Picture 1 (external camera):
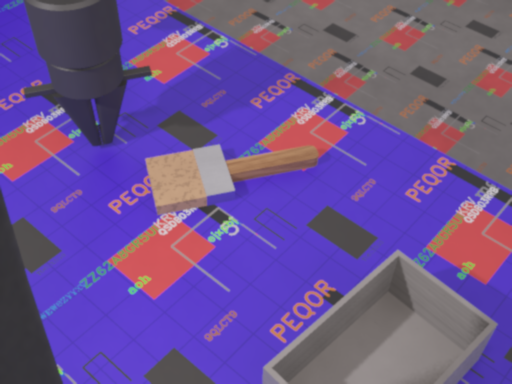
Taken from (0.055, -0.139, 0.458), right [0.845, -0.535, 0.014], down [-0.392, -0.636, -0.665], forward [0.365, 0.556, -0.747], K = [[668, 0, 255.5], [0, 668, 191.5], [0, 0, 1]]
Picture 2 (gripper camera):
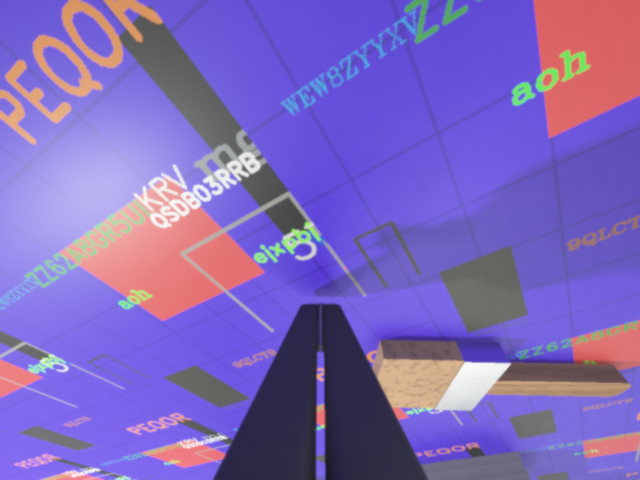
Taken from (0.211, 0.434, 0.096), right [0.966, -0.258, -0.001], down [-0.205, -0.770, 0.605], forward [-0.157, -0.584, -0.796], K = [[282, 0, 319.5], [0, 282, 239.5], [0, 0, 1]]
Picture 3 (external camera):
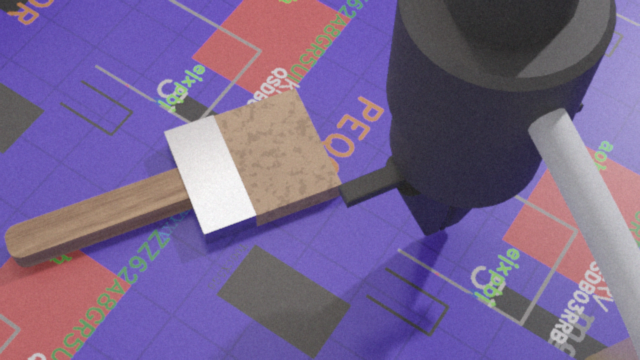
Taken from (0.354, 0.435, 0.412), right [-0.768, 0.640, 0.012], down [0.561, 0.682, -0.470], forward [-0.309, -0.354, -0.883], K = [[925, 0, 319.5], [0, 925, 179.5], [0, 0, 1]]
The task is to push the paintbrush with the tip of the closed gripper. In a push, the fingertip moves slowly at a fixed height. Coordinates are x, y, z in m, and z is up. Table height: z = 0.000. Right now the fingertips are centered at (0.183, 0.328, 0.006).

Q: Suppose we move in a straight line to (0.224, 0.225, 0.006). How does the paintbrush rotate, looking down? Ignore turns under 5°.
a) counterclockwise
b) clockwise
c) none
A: a

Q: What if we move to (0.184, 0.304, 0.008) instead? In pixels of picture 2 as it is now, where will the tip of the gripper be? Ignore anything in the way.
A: (334, 336)

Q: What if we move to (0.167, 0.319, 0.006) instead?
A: (295, 322)

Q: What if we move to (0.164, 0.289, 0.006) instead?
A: (306, 354)
